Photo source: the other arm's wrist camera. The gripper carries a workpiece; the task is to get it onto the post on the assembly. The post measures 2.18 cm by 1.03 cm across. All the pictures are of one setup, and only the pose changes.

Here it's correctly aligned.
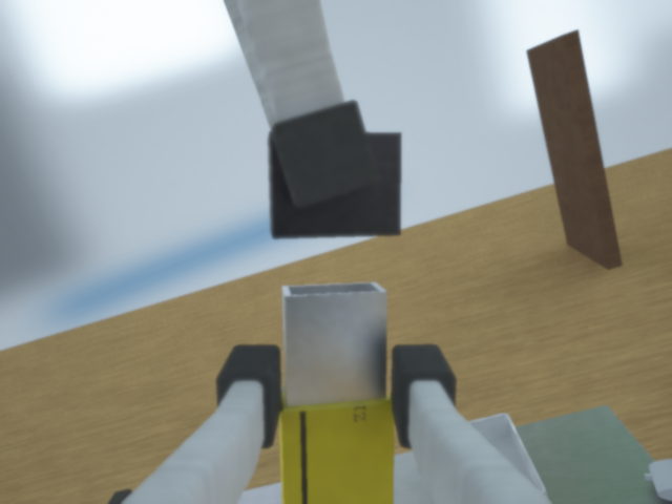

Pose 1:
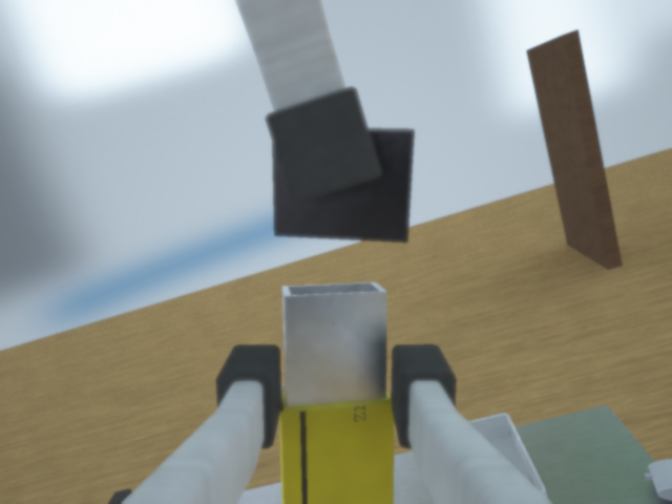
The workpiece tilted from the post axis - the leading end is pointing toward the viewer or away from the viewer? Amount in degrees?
Away, 8.5°
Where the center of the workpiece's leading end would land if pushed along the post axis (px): [344, 292]
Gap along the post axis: 13.1 mm

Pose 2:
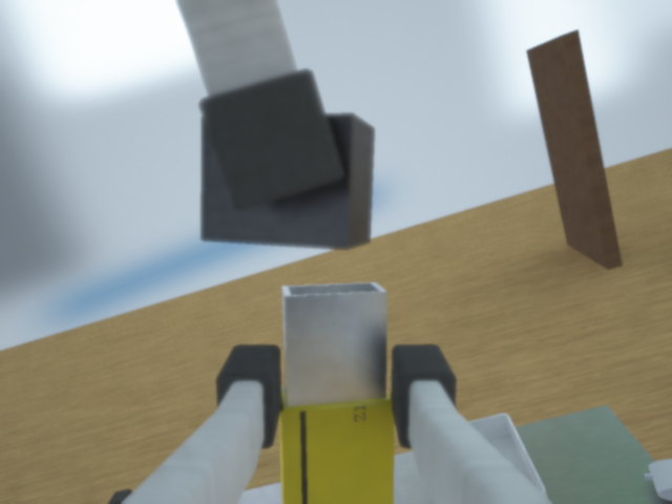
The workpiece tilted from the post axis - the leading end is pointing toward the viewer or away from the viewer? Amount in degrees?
Toward, 1.7°
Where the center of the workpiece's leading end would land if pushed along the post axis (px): [290, 311]
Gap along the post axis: 12.6 mm

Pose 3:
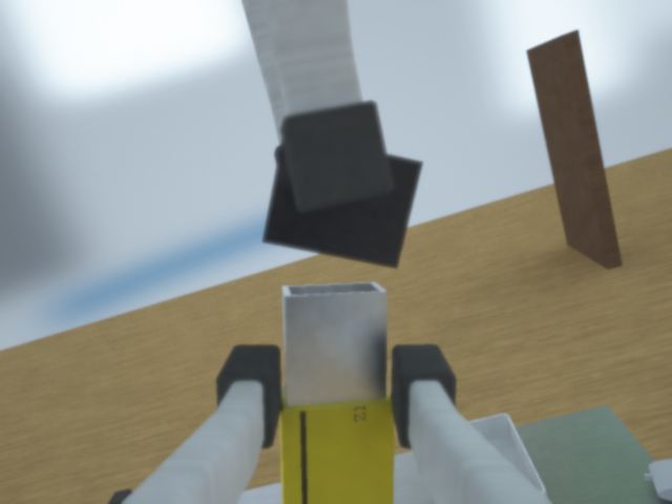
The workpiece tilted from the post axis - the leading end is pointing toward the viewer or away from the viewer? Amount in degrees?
Away, 2.6°
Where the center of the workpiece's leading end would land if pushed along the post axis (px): [328, 295]
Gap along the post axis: 9.7 mm

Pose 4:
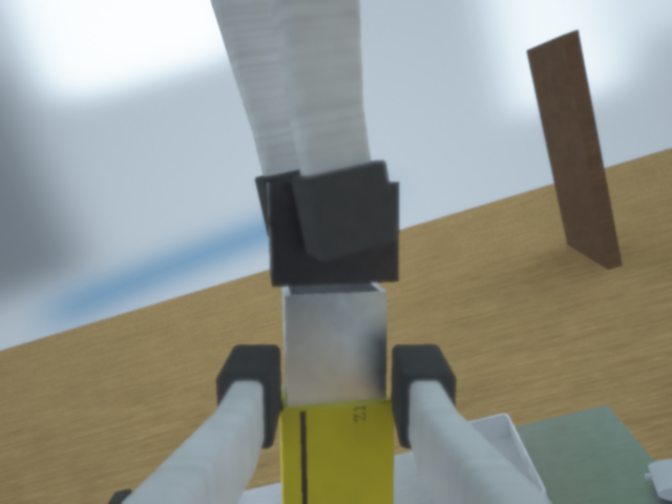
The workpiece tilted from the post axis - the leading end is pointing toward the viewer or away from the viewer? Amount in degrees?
0.0°
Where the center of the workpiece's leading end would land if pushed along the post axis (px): [331, 288]
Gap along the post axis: 2.4 mm

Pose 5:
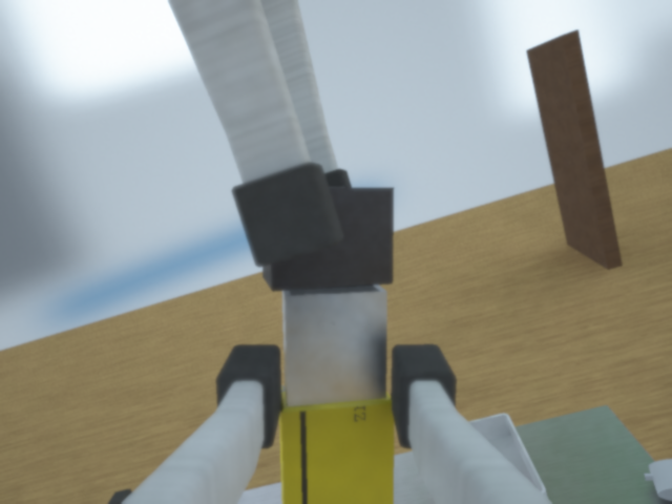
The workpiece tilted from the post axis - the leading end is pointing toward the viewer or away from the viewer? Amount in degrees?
Away, 0.2°
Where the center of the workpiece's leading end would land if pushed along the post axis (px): [325, 286]
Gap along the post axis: 1.3 mm
